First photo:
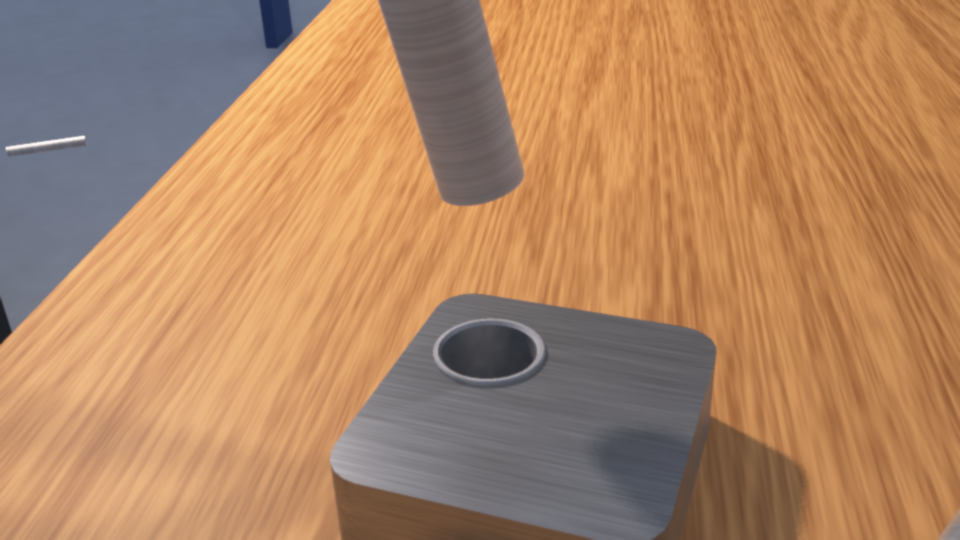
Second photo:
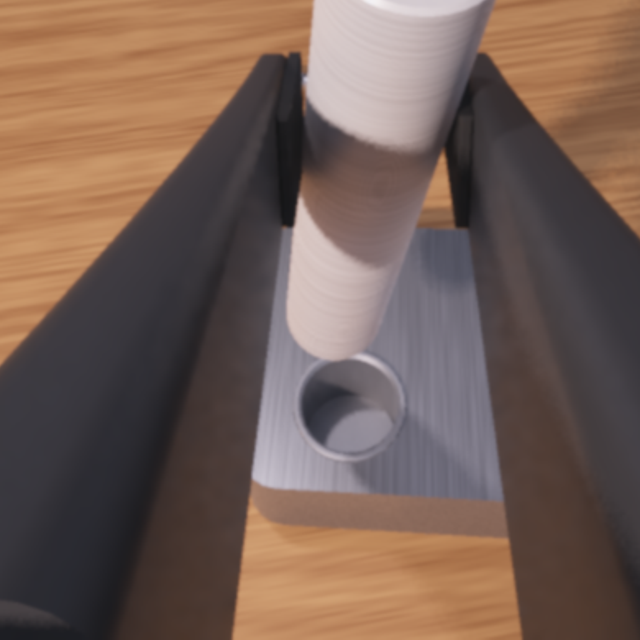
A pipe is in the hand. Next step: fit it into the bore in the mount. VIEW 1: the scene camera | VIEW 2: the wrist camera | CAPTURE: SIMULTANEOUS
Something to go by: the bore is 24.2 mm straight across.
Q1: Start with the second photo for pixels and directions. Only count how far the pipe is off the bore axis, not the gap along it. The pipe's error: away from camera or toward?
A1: Toward the camera.
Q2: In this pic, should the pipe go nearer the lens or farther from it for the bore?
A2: Farther
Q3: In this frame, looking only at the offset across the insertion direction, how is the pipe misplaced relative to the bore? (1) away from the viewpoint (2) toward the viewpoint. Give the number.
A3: 2
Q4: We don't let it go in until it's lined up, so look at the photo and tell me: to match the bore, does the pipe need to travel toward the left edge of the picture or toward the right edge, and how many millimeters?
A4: Toward the right edge, 2 mm
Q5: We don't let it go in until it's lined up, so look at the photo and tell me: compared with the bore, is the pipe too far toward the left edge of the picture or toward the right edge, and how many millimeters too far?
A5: Toward the left edge, 2 mm
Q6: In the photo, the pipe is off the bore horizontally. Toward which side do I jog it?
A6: The right side
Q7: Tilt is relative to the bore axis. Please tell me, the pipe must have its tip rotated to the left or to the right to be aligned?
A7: To the right.
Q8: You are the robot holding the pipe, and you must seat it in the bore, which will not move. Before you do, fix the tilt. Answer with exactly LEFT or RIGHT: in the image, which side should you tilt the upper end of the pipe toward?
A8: LEFT
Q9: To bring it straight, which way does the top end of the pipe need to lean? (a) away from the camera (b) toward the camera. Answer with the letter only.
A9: a
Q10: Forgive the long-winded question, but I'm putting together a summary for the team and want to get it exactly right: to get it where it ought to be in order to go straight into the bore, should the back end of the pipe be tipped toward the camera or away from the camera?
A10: Away
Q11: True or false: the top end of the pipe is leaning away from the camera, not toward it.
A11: False
